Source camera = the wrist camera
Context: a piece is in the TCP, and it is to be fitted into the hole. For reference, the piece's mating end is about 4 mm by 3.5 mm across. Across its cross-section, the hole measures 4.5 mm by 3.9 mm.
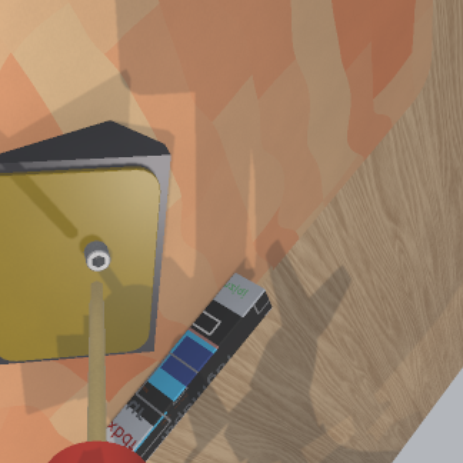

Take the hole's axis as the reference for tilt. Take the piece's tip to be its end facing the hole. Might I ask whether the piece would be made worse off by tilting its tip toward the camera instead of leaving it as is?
No

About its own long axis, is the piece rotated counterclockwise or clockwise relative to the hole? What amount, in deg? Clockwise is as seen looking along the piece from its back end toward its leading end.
Can't tell exactly from this view: probably between 8.0 degrees clockwise and 23.0 degrees counterclockwise. I'd look again from closer, or from another side.

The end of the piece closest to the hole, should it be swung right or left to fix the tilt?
It should be swung left.

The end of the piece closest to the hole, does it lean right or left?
It leans right.

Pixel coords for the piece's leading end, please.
(96, 286)

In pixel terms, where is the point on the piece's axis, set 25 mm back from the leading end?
(96, 331)

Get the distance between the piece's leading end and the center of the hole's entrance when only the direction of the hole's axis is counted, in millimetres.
12

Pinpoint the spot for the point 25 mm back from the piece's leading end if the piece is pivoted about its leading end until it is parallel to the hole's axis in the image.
(110, 340)

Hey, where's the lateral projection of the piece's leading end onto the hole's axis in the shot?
(104, 283)

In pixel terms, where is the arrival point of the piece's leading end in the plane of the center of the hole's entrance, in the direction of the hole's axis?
(91, 264)
